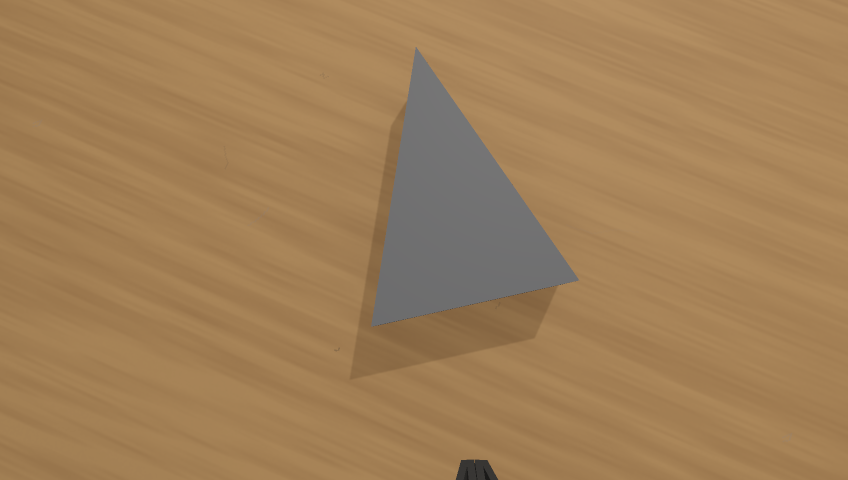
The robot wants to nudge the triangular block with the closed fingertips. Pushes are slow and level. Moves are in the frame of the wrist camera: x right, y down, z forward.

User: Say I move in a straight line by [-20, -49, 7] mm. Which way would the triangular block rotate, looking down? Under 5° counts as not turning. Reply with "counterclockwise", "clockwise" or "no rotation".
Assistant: clockwise

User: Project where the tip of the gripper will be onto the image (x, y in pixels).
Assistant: [388, 259]

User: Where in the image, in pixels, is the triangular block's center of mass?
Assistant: [452, 221]

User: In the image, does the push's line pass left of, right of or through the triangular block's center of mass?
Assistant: Left of it
